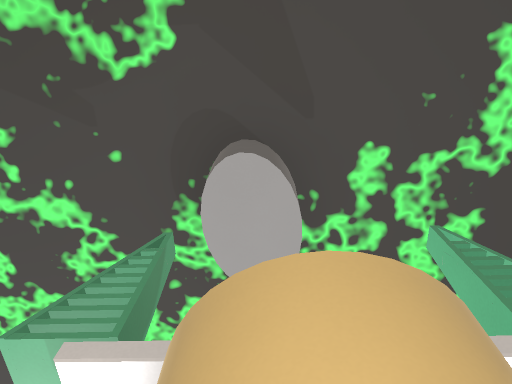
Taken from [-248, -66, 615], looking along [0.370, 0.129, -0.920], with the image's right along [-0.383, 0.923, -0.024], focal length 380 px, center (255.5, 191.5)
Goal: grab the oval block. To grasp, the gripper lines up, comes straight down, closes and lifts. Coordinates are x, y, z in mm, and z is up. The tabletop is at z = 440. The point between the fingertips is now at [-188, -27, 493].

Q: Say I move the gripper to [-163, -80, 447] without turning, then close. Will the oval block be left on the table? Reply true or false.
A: true
